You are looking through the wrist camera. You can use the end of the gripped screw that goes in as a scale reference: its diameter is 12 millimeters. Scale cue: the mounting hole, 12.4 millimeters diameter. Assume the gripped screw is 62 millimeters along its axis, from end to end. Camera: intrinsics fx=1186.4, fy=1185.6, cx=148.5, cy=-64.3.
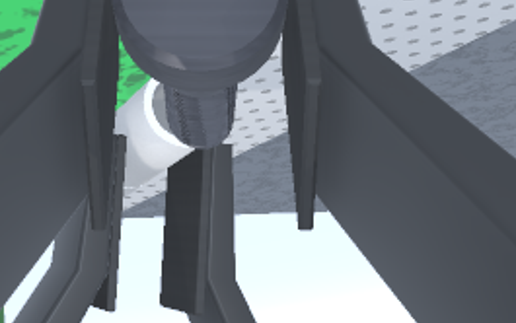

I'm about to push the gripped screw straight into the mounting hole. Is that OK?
No. Tilt the gripped screw's tail end 20° right, pivoting on its tip. Move the gripped screw 1 mm right and 6 mm up in the image. Then guide it straight in.
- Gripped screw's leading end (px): (200,116)
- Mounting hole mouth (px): (183,105)
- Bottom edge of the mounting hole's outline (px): (184,137)
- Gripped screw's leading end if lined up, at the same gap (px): (206,86)
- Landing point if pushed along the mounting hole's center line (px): (177,134)
